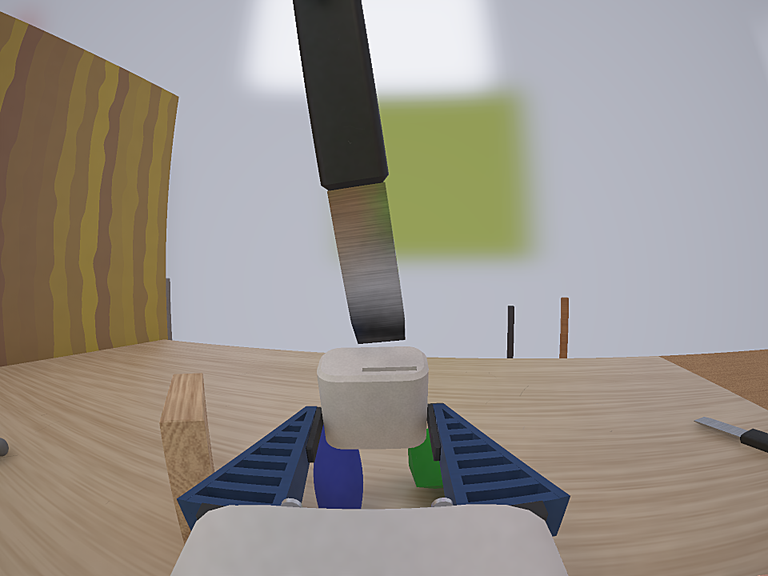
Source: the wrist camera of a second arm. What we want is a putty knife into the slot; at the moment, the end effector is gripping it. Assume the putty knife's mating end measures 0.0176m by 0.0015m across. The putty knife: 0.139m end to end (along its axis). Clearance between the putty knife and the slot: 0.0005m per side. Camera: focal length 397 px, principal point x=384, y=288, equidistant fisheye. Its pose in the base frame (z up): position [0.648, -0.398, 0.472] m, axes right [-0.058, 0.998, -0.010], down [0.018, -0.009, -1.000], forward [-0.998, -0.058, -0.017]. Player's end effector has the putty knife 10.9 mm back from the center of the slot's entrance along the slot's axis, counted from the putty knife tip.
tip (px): x=381, y=341
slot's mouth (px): x=389, y=369
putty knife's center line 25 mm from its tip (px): x=369, y=269
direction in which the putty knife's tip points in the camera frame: [0.15, 0.94, 0.31]
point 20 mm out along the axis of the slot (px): x=387, y=316
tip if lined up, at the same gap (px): x=388, y=341
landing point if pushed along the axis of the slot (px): x=382, y=369
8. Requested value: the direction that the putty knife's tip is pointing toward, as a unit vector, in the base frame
[-0.30, 0.12, -0.94]
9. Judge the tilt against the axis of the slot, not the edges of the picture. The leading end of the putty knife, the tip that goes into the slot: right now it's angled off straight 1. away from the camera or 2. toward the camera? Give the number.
2
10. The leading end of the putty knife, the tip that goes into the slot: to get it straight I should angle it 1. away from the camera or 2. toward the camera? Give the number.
1
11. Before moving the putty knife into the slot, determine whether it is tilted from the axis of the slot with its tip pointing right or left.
right
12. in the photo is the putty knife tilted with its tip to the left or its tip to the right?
right
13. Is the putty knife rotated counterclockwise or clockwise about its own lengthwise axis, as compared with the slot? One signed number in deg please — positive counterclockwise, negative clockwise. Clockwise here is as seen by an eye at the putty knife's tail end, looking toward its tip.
-6
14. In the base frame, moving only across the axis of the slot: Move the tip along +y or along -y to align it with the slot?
+y
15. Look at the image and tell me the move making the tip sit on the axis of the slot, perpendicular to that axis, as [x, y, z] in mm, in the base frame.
[-0.2, 2.3, 0.1]
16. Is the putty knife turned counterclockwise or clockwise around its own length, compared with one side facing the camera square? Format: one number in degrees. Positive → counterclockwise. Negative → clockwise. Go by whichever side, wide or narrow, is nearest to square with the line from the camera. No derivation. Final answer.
-10
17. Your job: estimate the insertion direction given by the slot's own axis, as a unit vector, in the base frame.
[-0.33, 0.00, -0.95]
